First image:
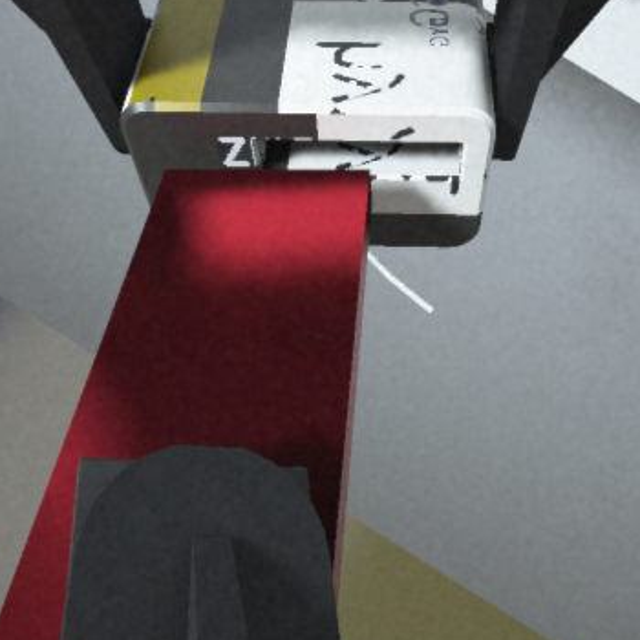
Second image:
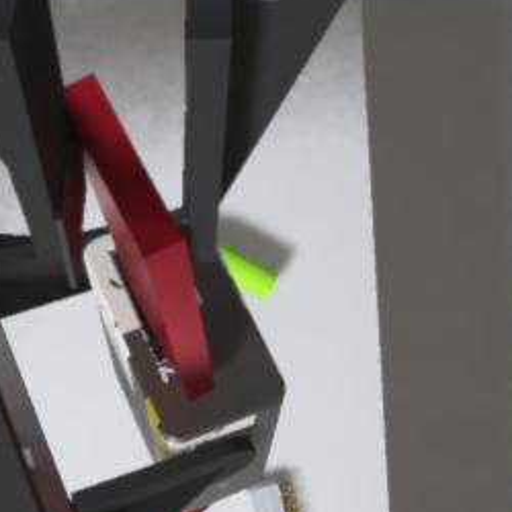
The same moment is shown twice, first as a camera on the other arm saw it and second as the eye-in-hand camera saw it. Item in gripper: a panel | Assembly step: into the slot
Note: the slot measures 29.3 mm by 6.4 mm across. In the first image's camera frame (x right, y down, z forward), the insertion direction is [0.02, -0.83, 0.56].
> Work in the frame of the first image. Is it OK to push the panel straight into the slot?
No. Swing the panel's back end 2 deg right and 5 deg away from the camera, pivoting on its tip. Twist it 3 deg clockwise, as seen from its back end. Shift the panel 12 mm right and 3 mm toward the camera. Then push it straight in.

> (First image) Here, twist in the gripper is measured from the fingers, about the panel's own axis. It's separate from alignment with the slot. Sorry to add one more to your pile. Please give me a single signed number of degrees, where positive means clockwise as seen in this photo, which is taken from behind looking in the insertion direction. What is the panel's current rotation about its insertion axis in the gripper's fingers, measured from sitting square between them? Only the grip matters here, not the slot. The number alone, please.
-27

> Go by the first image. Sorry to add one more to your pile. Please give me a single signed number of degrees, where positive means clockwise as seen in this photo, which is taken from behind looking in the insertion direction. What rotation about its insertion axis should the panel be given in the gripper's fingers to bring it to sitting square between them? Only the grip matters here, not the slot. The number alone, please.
27
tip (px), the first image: [270, 184]
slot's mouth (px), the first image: [360, 160]
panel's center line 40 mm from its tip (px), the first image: [216, 424]
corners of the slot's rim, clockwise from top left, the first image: [255, 141], [463, 145], [459, 178], [261, 175]
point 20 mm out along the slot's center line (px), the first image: [354, 268]
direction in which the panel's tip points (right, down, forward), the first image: [0.05, -0.77, 0.63]
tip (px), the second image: [172, 337]
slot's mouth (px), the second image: [146, 298]
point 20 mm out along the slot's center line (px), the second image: [140, 251]
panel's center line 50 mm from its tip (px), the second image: [135, 219]
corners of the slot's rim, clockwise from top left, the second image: [108, 249], [135, 239], [186, 350], [158, 361]
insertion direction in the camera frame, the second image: [0.03, 0.31, 0.95]
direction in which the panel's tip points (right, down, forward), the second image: [0.10, 0.24, 0.96]
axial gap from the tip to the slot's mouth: 4 mm
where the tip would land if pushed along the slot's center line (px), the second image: [172, 346]
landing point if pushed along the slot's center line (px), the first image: [273, 163]
